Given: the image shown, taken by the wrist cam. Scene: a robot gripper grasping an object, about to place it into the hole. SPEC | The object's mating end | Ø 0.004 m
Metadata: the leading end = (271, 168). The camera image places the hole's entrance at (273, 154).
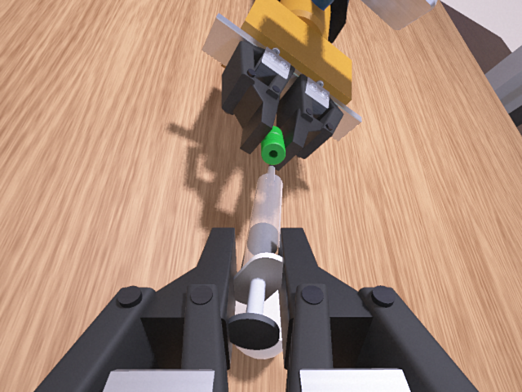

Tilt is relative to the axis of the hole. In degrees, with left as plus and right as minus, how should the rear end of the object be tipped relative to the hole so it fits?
-5°

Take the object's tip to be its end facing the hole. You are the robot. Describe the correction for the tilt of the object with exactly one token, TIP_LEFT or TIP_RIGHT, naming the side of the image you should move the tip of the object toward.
TIP_LEFT

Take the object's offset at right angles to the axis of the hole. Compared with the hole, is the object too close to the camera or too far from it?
Too far

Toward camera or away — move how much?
2 mm toward the camera.
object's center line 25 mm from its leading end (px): (267, 199)
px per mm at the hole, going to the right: 2.1
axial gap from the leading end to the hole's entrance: 10 mm
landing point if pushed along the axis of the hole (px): (270, 158)
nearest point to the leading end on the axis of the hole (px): (274, 163)
